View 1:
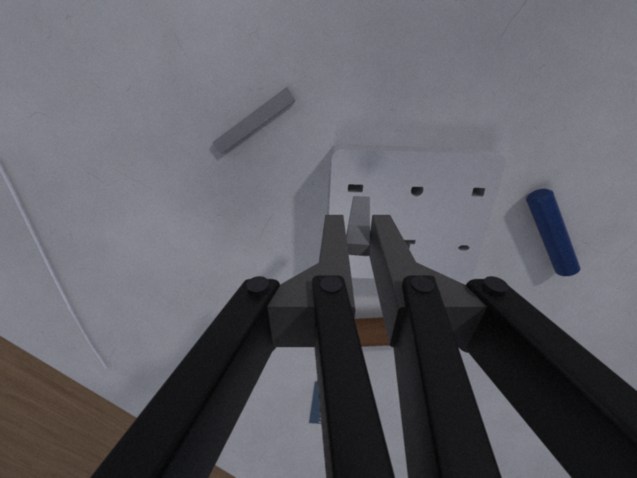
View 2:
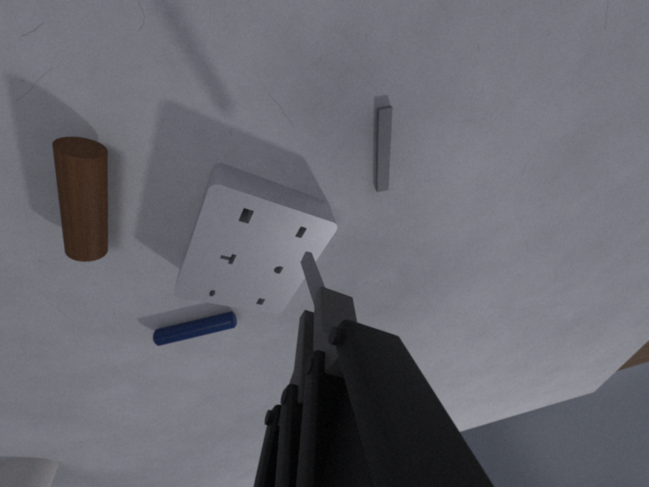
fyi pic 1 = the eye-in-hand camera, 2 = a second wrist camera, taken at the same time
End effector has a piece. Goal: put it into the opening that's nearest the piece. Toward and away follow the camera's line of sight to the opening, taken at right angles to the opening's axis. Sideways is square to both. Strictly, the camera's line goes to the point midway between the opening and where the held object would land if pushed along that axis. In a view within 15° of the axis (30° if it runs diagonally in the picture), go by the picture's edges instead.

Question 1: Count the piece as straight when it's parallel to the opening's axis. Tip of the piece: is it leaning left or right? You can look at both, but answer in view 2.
Left.
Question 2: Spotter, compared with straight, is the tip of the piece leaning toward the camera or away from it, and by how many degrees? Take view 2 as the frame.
Away from the camera, 8°
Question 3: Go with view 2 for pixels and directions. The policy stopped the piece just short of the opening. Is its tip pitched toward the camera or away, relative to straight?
Its tip is pitched away from the camera.
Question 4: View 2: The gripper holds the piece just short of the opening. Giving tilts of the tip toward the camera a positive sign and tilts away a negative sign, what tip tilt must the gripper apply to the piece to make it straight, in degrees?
+8°
